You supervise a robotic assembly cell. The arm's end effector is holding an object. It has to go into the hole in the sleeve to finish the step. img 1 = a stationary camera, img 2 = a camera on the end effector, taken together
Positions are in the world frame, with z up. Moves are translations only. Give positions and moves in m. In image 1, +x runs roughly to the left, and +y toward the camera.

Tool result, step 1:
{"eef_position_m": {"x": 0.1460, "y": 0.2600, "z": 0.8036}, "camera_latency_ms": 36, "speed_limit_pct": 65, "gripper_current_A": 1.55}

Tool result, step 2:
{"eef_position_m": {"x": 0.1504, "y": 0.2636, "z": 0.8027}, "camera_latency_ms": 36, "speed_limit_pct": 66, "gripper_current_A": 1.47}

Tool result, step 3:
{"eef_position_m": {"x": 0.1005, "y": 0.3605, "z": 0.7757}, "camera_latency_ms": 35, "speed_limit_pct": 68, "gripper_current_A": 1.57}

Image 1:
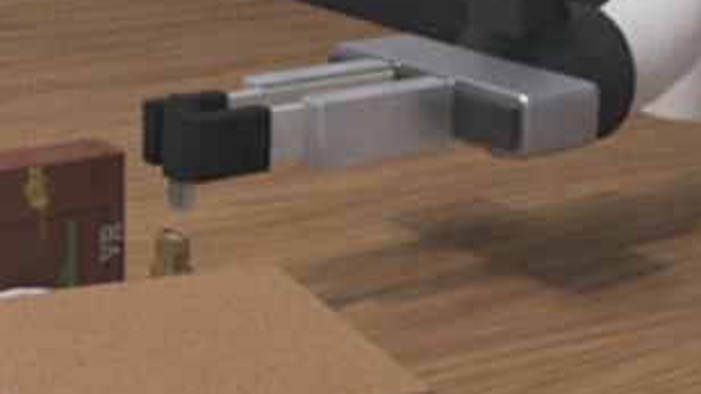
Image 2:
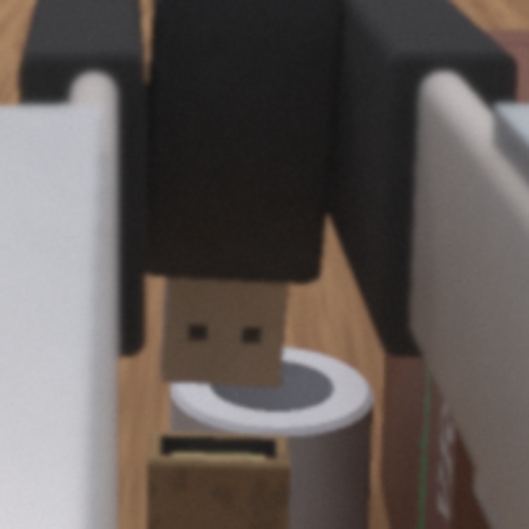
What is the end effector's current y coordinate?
0.3605

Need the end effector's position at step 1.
{"x": 0.1460, "y": 0.2600, "z": 0.8036}

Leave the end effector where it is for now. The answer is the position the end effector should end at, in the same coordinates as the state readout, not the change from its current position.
{"x": 0.1005, "y": 0.3605, "z": 0.7757}
